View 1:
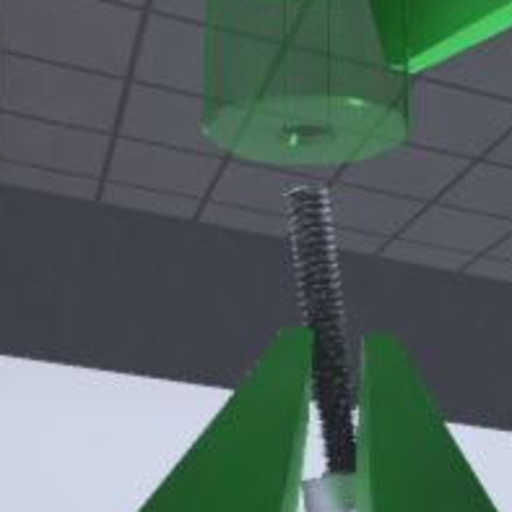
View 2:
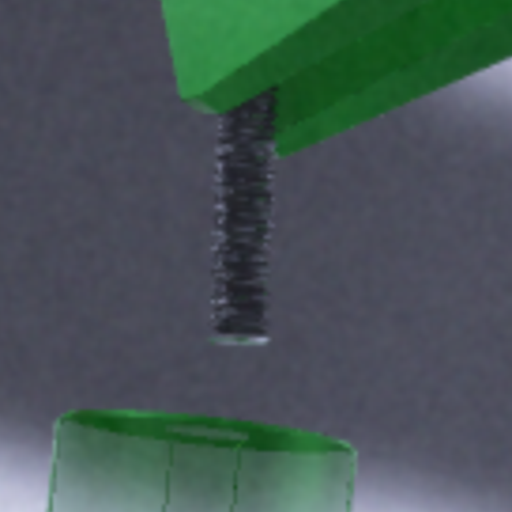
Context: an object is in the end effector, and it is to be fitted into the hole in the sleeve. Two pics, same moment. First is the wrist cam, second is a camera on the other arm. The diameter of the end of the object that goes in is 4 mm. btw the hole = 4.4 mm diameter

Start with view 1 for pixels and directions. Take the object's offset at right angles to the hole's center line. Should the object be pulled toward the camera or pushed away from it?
pushed
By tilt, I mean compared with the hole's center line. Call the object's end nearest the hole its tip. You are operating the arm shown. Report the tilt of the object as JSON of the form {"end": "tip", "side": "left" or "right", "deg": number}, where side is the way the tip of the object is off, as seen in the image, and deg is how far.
{"end": "tip", "side": "left", "deg": 8}
